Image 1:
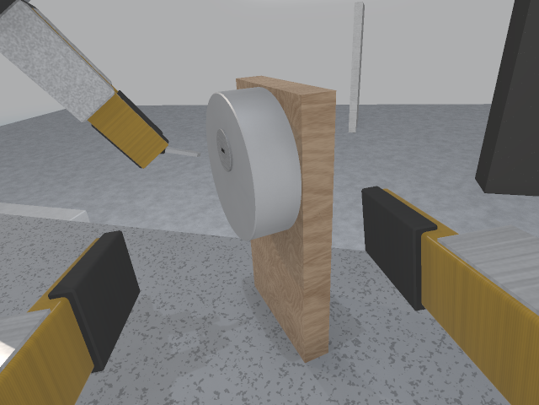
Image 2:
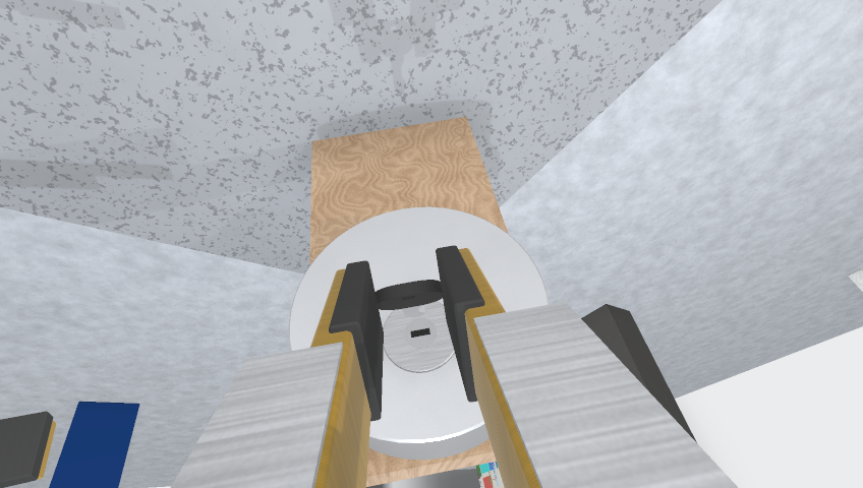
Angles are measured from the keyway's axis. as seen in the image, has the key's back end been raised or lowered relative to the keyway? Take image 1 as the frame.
it's been raised.
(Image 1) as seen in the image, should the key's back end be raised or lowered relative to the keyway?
it should be lowered.
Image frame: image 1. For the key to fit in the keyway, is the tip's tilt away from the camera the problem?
Yes
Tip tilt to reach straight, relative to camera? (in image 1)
7° toward the camera.
